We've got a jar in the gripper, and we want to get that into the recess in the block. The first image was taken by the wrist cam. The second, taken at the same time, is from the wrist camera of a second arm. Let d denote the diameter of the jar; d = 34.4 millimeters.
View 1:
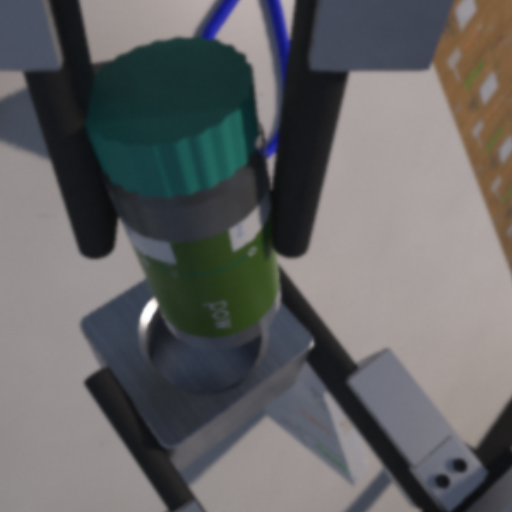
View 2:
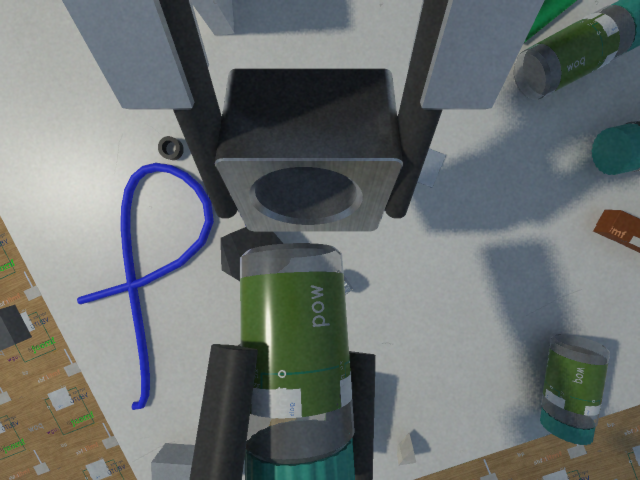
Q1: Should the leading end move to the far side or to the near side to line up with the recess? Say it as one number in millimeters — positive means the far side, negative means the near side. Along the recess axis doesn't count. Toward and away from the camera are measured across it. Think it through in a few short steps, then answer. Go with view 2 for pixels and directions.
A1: View 2: leading end at [291, 251], recess at [306, 200]
View 1: leading end at [221, 301], recess at [203, 332]
Let g be the gap along the axis, d the offset away from view 2's camera, and s the offset to the right in view 2
s ≈ -4.7 mm
In view 2 it looks 17.4 mm out along the axis: 0.87 g + 0.5 d + 0.01 s = 17.4
In view 1 it looks 8.9 mm out along the axis: 0.4 g + 0.78 d - 0.48 s = 8.9
Solving: g = 21.5 mm, d = -2.5 mm
So: +2.5

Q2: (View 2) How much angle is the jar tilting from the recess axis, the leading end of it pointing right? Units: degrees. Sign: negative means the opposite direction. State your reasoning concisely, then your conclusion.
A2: Leading end at [291, 251]
50 mm back along its center line: [297, 409]
If it were straight, that would be at [285, 417]
The difference has a component of 11.7 px right
At about 3.38 px/mm, that's 11.7 / 3.38 = 3.5 mm
Its rear end leans asin(3.5 / 50) = 4° that way, so its leading end points left
So: -4

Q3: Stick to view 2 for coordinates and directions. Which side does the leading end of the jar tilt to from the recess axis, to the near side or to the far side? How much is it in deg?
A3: 12 deg to the near side

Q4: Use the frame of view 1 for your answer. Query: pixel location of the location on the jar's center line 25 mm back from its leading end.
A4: [206, 246]

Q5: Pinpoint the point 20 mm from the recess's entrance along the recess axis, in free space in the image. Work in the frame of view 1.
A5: [203, 305]

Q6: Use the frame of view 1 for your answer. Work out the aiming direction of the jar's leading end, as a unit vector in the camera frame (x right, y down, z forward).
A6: [0.15, 0.56, 0.82]

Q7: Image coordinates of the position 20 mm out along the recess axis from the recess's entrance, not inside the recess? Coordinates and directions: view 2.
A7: [305, 250]

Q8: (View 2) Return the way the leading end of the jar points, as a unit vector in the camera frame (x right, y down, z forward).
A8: [-0.05, -0.98, 0.18]

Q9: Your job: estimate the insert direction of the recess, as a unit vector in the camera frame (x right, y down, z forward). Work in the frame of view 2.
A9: [0.00, -0.92, 0.38]

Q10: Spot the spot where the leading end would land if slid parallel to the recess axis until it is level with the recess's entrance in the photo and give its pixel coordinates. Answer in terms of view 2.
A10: [293, 196]

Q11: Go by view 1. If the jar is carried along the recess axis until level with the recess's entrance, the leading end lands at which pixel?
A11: [220, 331]

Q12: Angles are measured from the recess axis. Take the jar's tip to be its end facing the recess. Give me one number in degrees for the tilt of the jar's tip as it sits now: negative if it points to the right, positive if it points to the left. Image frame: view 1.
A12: -10°

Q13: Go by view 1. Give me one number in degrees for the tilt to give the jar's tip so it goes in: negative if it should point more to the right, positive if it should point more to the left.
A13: +10°
